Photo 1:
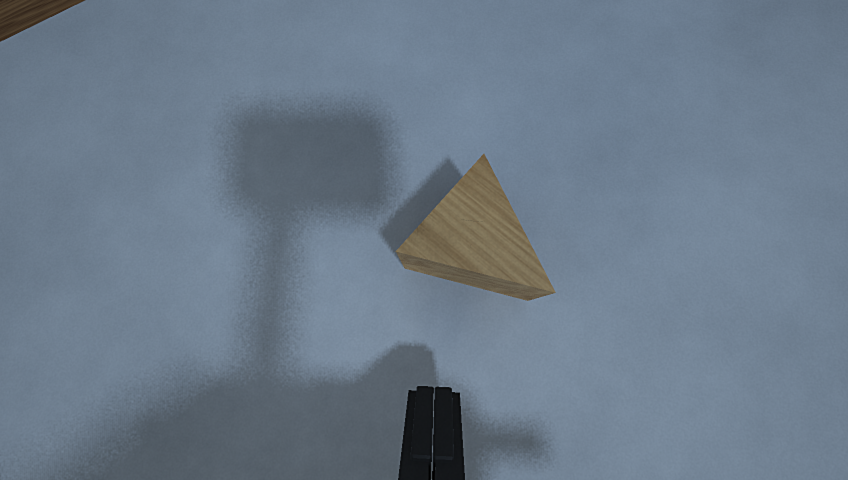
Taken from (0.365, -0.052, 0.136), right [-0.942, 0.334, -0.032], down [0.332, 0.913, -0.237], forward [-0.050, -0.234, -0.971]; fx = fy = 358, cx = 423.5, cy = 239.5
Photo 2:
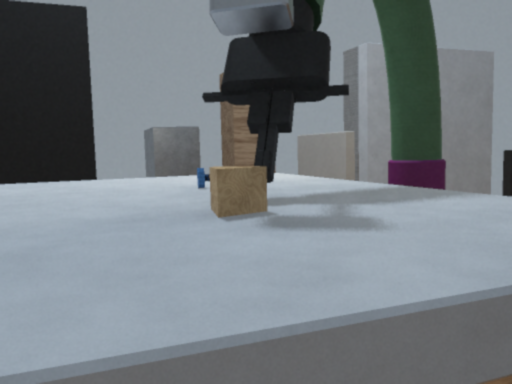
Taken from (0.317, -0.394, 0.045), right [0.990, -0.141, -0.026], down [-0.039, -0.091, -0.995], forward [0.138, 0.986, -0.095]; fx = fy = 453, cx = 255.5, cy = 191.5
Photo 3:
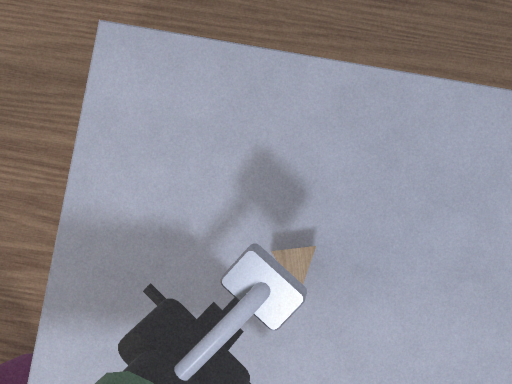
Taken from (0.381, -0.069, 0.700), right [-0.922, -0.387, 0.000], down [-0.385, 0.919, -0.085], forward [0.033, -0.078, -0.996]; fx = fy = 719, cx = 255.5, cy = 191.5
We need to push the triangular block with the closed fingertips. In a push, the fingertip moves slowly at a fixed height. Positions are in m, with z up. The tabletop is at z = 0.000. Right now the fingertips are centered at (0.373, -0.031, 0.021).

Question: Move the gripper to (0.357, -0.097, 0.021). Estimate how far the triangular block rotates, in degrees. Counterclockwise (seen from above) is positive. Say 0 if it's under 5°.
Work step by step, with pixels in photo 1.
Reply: The push goes from (433, 405) to (414, 193).
In photo 1, it goes mostly up.
The center of mass is at (472, 242).
The push's line passes left of the center of mass.
Pushing up, left of the center of mass, turns it clockwise.
Answer: -54

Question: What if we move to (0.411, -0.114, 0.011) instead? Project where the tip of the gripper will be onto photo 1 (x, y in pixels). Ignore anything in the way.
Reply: (263, 208)
